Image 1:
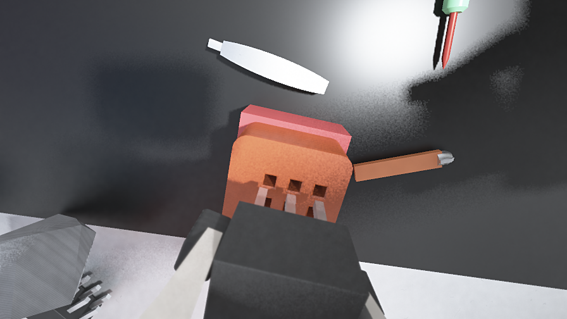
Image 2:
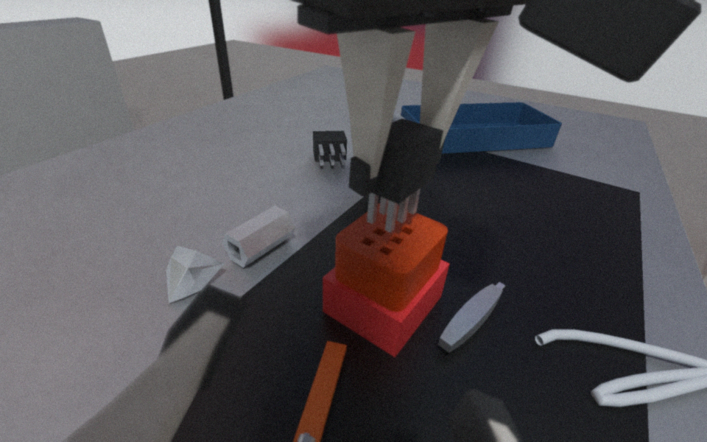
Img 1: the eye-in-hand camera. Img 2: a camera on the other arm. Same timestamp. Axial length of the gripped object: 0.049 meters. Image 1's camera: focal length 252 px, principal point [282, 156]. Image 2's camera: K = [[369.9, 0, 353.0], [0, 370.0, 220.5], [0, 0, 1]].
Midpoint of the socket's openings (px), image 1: [292, 197]
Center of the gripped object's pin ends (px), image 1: [287, 210]
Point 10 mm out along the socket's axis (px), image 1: [291, 208]
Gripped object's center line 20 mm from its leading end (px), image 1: [285, 239]
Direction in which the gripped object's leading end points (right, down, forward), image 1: [0.05, -0.33, 0.94]
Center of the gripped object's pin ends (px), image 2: [392, 216]
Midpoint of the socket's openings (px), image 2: [388, 235]
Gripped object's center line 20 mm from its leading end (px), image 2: [396, 185]
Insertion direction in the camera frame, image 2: [-0.05, 0.82, 0.57]
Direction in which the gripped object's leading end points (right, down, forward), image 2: [-0.06, 0.83, 0.56]
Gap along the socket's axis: 12.0 mm
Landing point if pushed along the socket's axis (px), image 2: [390, 233]
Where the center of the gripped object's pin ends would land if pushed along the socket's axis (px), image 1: [287, 196]
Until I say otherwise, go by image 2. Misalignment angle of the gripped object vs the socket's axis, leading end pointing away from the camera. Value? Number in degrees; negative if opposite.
-1
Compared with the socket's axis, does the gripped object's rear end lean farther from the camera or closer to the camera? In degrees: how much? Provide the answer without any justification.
1° farther
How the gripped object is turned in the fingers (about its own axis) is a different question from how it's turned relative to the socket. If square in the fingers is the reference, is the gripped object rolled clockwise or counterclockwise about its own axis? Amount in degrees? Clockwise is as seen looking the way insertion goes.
11° counterclockwise
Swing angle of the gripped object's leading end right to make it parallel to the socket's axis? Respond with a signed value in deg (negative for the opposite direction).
0
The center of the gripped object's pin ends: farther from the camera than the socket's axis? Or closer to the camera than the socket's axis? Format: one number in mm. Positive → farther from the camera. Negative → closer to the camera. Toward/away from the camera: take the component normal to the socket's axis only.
1.9
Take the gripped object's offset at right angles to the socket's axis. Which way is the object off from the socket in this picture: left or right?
right
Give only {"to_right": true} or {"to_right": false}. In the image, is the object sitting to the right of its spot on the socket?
{"to_right": true}
